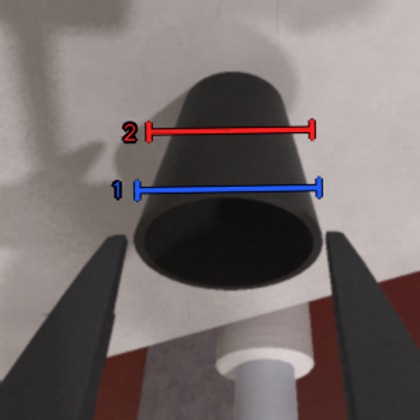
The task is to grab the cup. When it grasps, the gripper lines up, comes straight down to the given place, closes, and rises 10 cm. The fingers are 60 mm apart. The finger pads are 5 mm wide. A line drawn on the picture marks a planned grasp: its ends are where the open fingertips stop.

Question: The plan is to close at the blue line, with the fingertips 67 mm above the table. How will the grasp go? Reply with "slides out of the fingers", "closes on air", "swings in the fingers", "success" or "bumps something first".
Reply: slides out of the fingers
